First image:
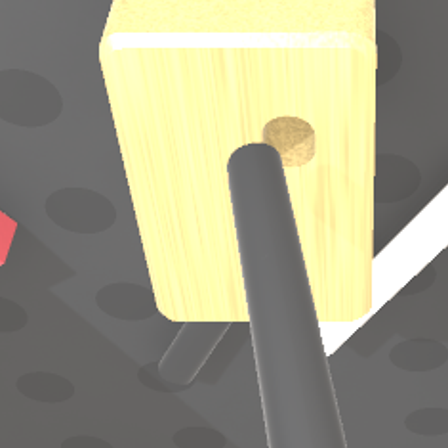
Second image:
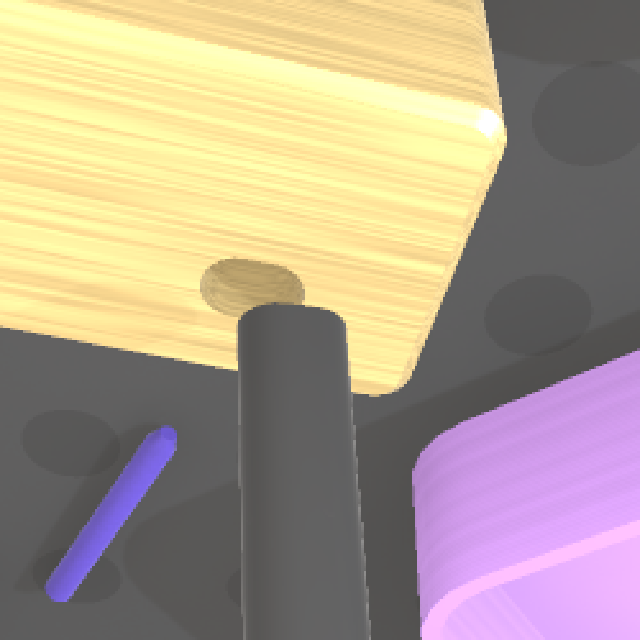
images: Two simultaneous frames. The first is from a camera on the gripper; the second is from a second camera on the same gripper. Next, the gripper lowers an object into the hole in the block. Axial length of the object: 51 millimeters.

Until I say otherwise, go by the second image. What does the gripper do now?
Swing the object's tail end 4° left and 13° towards the camera, pivoting on its tip. Move the object 3.2 mm left and 2.7 mm away from the camera. Then slide it straight in.
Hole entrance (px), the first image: (288, 142)
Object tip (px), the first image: (255, 172)
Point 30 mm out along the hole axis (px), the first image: (273, 369)
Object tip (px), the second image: (291, 328)
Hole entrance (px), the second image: (252, 290)
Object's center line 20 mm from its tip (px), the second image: (303, 575)
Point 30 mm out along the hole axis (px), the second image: (230, 596)
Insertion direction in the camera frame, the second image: [0.00, -0.67, 0.74]
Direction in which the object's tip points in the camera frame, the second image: [-0.06, -0.82, 0.57]
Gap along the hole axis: 7.3 mm
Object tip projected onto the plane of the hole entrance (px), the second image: (293, 267)
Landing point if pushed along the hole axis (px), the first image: (259, 125)

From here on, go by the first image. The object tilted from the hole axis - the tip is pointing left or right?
Left

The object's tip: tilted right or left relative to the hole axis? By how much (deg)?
Left, 11°
